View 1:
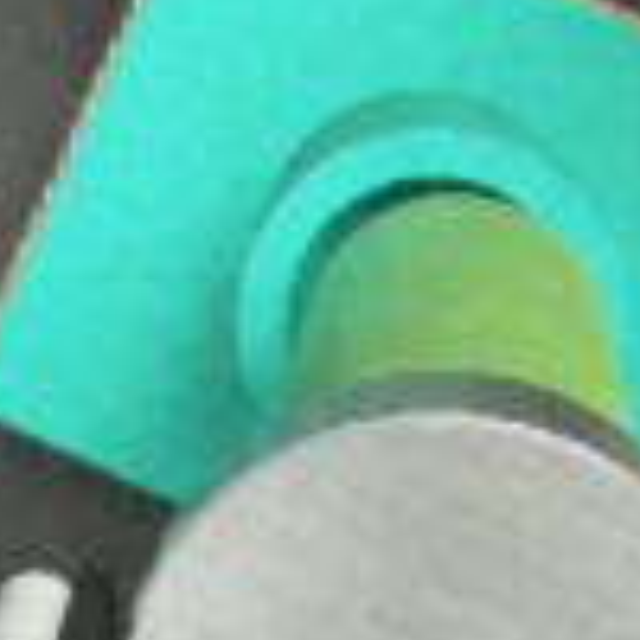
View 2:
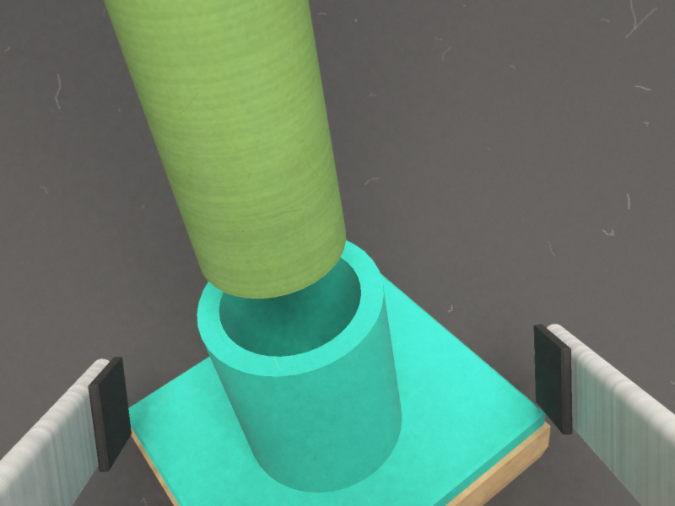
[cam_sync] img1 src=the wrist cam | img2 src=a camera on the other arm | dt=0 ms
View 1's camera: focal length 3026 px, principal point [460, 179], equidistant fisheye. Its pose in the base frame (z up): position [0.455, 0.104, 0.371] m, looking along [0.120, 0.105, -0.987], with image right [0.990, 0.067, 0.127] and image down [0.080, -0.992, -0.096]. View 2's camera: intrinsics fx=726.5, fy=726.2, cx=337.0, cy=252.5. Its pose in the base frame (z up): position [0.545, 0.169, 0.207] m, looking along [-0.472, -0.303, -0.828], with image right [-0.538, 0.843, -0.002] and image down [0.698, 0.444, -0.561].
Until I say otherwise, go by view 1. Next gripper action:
Swing the grasped part's tail end 2 degrees to the right, pivoting on its leading end. Shift the grasped part 1.7 mm to the left and 1.2 mm toward the bottom of the picture. Then slide it straight in.
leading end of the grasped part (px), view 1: [455, 341]
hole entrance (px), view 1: [432, 323]
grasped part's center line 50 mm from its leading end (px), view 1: [449, 458]
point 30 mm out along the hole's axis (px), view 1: [439, 380]
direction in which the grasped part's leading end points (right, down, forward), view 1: [0.01, -0.12, 0.99]
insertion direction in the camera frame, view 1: [-0.03, -0.12, 0.99]
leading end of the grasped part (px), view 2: [272, 243]
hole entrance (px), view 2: [289, 298]
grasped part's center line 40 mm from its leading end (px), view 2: [219, 40]
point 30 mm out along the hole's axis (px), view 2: [256, 182]
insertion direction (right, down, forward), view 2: [0.14, 0.70, 0.70]
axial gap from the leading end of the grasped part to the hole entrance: 17.3 mm
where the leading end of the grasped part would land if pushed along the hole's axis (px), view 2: [290, 305]
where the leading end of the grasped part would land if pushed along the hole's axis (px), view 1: [450, 311]

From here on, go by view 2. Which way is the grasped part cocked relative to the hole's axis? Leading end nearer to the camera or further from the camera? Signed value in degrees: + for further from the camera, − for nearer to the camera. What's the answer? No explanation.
-2
